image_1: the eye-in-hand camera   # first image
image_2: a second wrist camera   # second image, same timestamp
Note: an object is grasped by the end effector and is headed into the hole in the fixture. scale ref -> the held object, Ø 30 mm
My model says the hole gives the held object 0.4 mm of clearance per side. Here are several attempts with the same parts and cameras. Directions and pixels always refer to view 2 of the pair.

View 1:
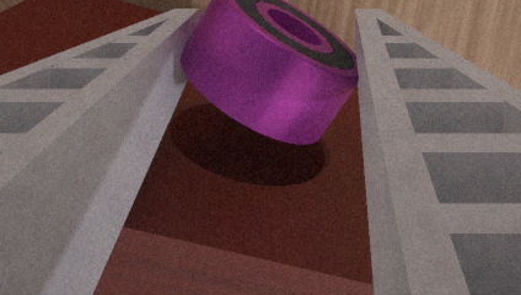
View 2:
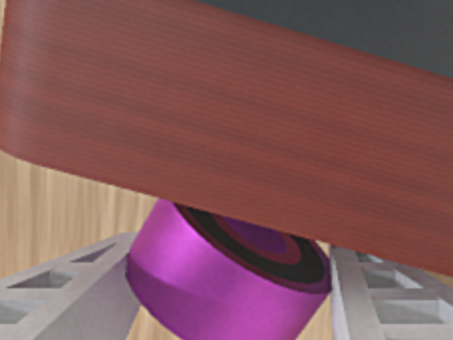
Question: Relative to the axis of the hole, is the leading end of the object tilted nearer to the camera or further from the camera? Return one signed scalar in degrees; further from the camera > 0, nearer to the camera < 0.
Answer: -2
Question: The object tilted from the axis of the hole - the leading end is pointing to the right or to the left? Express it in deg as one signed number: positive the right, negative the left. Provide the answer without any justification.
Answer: 17
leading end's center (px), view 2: (255, 229)
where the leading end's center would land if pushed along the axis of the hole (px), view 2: (274, 160)

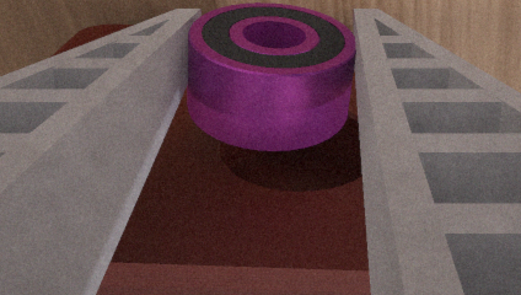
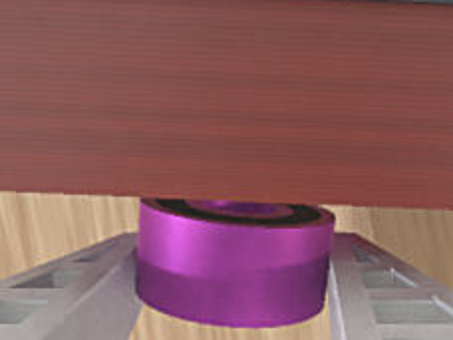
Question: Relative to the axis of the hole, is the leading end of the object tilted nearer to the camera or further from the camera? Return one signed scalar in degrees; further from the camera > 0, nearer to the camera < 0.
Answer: 3
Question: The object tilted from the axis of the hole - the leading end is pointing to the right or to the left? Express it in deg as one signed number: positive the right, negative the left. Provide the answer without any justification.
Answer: 4
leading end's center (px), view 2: (239, 205)
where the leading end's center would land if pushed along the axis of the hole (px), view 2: (240, 151)

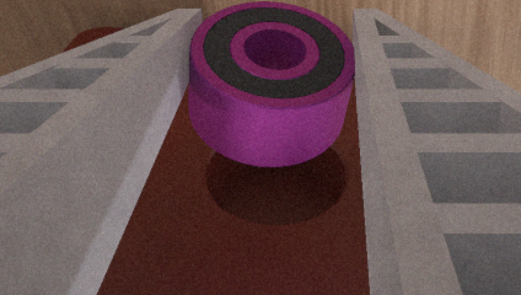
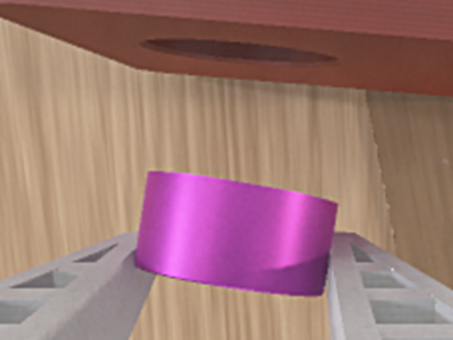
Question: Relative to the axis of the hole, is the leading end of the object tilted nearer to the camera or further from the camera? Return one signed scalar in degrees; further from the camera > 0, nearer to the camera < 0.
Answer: 9
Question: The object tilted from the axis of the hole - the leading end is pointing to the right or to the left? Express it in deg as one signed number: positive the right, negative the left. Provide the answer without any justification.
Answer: 5
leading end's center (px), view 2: (244, 189)
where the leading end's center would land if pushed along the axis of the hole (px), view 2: (253, 51)

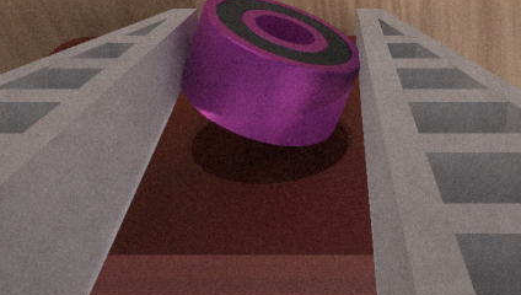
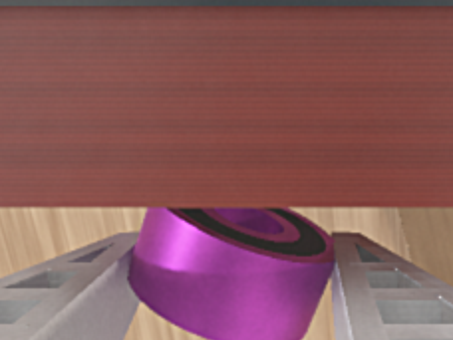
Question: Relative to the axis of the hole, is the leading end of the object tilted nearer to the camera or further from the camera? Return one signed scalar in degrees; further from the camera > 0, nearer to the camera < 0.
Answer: -2
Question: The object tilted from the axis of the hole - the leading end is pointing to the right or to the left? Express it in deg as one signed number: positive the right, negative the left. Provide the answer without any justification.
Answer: 21
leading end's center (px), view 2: (249, 217)
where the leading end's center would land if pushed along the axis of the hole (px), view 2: (247, 153)

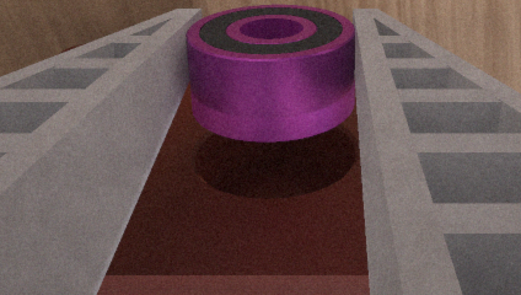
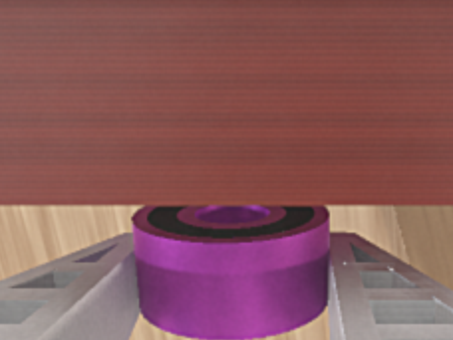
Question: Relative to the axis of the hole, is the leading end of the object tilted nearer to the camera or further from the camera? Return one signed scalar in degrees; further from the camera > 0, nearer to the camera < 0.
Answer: 0
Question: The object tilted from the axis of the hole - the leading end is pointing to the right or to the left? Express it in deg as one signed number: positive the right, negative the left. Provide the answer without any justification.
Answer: 0
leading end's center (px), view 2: (231, 213)
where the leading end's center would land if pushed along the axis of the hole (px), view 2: (229, 146)
